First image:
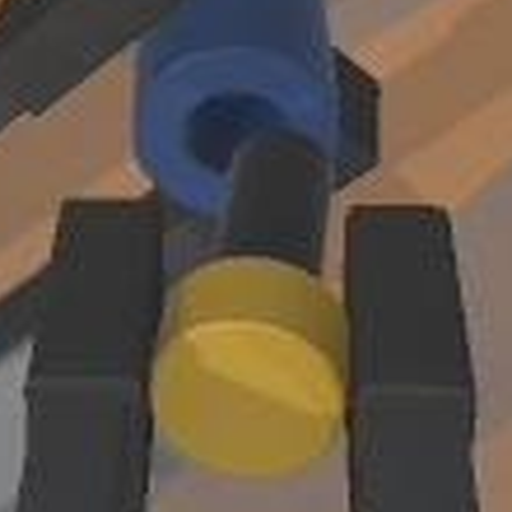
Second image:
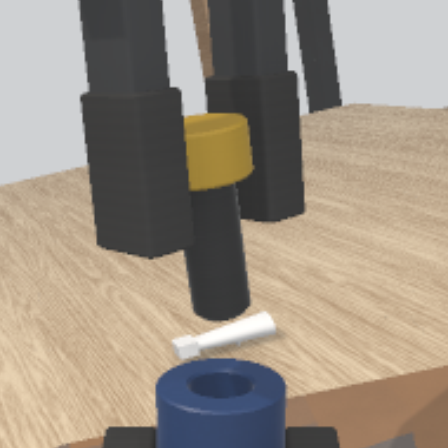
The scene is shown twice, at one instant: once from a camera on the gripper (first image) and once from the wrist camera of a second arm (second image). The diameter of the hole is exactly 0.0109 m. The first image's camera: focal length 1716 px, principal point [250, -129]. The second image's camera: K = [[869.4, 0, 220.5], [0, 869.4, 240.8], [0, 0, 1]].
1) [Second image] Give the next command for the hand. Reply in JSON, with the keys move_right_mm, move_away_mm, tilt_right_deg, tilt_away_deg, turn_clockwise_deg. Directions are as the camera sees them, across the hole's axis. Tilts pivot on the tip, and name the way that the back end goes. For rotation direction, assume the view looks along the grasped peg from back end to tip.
{"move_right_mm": -0.3, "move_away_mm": -6.2, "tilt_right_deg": 7, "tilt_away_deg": 4, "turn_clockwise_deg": 0}
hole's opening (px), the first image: [236, 135]
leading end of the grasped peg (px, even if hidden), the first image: [283, 164]
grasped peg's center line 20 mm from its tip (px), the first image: [262, 296]
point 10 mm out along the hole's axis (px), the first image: [238, 196]
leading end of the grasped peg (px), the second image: [222, 311]
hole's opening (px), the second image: [221, 382]
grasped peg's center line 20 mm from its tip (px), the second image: [207, 202]
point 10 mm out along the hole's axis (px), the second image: [221, 327]
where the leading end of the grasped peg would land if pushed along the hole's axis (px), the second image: [222, 368]
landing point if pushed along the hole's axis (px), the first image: [279, 102]
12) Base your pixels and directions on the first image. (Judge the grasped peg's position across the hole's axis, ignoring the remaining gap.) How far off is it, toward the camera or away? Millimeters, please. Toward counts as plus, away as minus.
+4 mm
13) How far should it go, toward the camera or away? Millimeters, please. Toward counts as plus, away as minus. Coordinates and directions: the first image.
-4 mm
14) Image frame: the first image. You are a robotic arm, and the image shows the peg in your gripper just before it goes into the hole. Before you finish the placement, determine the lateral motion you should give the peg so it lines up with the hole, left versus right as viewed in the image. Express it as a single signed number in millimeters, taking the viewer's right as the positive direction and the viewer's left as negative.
-5 mm
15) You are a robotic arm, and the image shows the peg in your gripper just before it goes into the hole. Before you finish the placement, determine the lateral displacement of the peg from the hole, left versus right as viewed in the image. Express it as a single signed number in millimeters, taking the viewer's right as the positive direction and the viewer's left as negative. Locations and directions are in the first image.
+5 mm
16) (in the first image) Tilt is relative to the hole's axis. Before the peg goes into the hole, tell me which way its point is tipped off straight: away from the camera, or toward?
Away
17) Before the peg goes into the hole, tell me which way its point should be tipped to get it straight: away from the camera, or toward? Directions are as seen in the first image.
Toward
